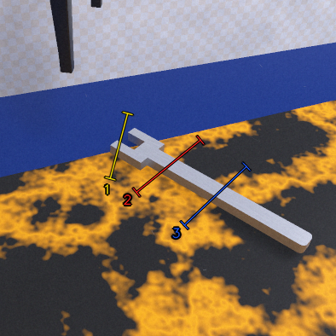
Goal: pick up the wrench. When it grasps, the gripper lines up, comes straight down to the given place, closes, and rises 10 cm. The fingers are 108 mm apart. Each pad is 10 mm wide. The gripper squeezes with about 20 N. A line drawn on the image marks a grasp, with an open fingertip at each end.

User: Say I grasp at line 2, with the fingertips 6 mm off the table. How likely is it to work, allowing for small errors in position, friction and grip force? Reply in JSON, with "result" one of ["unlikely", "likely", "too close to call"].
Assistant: {"result": "likely"}
